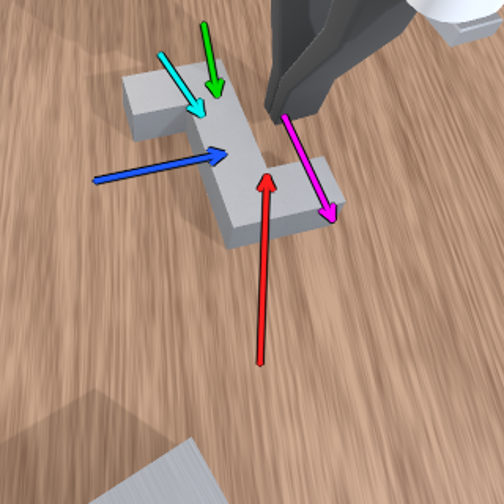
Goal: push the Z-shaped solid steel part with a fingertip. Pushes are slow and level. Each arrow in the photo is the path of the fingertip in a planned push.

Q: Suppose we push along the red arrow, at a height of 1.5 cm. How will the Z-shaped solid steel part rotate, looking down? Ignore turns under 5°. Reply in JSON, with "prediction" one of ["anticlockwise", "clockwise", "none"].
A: {"prediction": "anticlockwise"}
